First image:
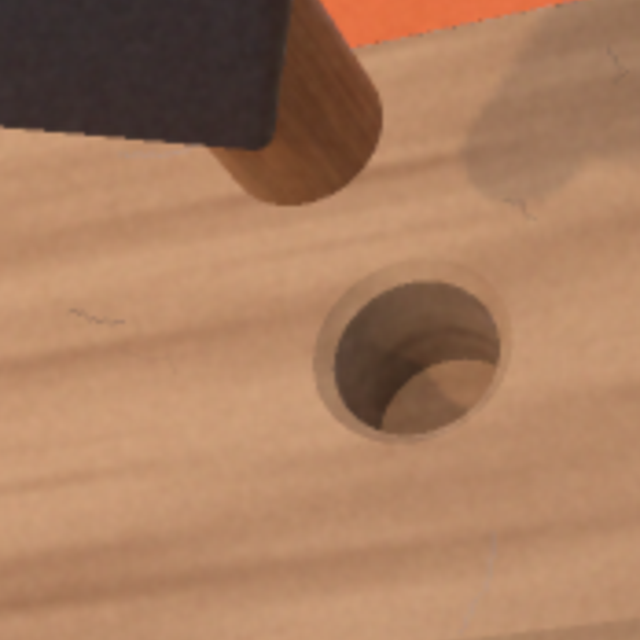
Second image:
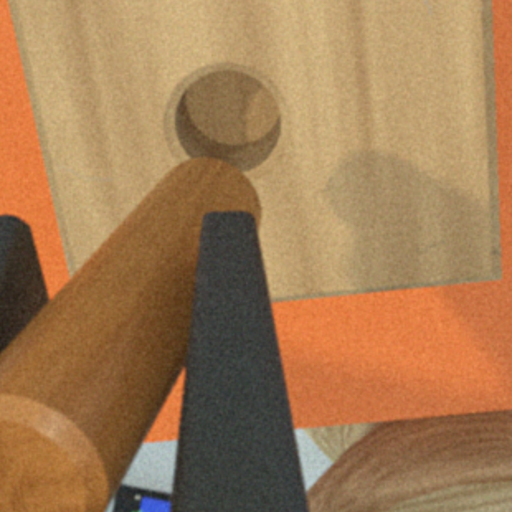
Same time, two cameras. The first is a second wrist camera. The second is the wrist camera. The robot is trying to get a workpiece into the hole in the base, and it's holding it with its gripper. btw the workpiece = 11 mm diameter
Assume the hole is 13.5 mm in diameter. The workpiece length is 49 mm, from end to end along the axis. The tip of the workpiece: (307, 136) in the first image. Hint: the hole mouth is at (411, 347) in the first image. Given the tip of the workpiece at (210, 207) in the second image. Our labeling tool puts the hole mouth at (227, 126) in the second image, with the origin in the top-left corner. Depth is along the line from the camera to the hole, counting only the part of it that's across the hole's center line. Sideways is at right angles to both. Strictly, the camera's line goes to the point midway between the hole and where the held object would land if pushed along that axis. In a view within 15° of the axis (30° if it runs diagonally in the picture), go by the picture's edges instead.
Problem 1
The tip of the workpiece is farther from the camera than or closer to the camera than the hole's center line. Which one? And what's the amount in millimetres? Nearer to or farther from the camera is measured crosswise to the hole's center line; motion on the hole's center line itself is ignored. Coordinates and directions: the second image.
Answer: 0.6 mm farther
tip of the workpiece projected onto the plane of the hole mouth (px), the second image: (228, 130)
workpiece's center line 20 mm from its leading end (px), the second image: (153, 286)

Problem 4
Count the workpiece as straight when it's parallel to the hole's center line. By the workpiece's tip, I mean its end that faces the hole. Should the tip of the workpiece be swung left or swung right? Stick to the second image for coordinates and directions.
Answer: It should be swung left.

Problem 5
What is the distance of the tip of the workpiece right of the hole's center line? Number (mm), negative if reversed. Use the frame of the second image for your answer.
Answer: 0.2
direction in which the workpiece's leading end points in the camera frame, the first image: [0.34, 0.52, 0.79]
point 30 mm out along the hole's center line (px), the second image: (207, 209)
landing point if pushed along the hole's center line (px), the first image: (418, 345)
